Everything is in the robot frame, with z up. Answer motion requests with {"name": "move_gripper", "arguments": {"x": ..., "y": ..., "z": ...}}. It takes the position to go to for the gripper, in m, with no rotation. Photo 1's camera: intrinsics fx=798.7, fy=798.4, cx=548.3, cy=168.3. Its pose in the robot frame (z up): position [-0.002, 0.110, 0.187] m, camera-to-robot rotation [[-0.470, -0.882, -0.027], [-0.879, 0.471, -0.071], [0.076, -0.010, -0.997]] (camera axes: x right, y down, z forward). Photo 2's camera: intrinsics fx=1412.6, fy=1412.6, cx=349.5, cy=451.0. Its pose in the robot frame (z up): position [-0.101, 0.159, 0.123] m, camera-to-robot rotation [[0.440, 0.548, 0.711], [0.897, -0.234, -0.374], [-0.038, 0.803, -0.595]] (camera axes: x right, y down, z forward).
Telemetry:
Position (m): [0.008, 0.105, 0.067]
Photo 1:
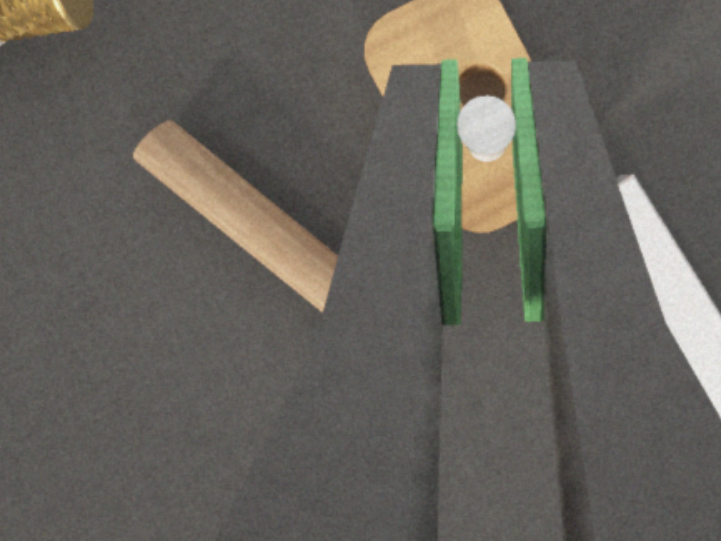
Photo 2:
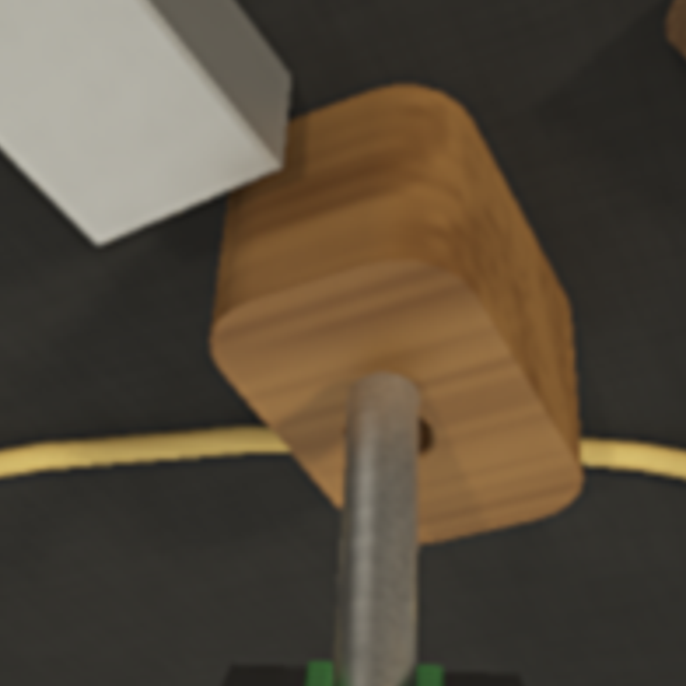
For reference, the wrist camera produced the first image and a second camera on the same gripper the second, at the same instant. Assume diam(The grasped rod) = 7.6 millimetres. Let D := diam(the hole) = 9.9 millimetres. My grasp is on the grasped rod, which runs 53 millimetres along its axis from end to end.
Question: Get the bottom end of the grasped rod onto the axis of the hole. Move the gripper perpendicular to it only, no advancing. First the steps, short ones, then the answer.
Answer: Now at [0.008, 0.105, 0.067]
Move by [0.010, -0.004, 0.000]
x: 0.008 + 0.010 = 0.018
y: 0.105 - 0.004 = 0.101
z: 0.067 + 0.000 = 0.067
Answer: {"name": "move_gripper", "arguments": {"x": 0.018, "y": 0.101, "z": 0.067}}
